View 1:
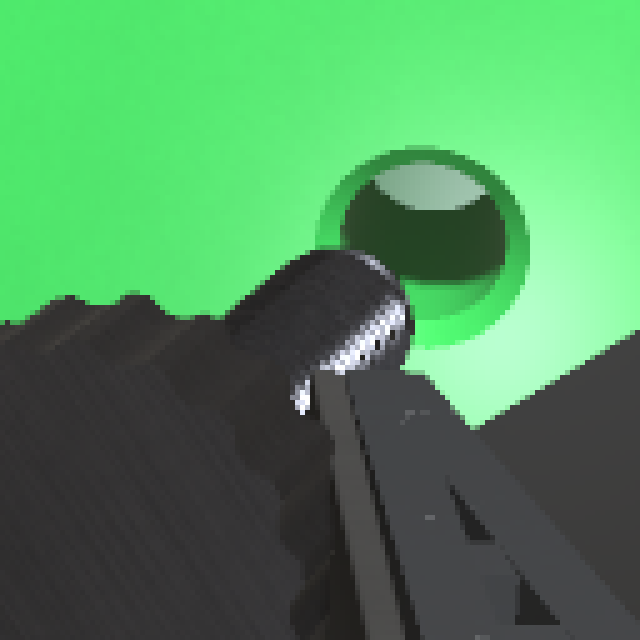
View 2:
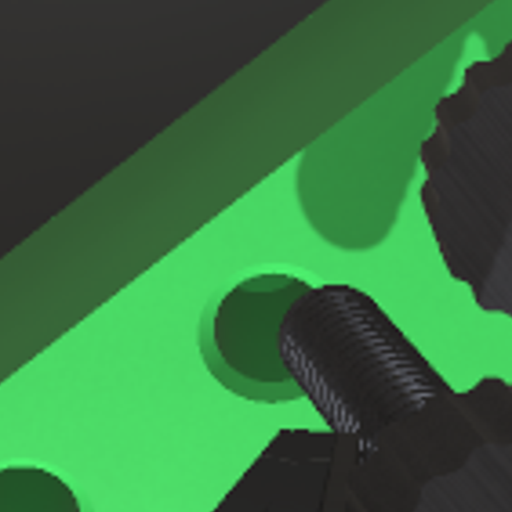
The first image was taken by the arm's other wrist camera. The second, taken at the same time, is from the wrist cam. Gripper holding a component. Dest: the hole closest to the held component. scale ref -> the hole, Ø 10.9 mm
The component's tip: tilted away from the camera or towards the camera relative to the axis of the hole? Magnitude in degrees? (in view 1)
Away, 0.7°

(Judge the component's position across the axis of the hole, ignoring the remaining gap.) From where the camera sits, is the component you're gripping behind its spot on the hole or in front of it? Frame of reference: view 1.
Behind

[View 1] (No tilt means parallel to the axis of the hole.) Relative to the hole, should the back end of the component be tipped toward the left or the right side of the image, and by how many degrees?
Toward the right side, 13.0 degrees

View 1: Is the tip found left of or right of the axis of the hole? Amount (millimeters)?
Left, 4.4 mm
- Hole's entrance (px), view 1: (421, 249)
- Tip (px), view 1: (341, 318)
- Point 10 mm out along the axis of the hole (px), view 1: (416, 297)
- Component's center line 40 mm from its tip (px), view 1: (120, 525)
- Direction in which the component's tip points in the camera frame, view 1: [0.44, -0.21, 0.87]
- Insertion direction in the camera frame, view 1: [0.23, -0.26, 0.94]
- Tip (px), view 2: (329, 333)
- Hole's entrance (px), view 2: (273, 333)
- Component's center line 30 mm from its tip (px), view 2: (446, 479)
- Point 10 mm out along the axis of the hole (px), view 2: (278, 374)
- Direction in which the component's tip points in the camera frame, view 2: [-0.29, -0.34, 0.89]
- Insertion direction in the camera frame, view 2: [-0.07, -0.33, 0.94]
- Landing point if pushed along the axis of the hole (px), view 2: (323, 305)
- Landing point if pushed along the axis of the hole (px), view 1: (348, 282)

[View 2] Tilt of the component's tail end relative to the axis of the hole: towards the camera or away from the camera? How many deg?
Away, 3.8°

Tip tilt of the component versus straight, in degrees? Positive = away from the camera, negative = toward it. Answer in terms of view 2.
-3.8°

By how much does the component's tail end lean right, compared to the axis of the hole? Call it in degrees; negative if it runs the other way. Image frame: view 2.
12.5
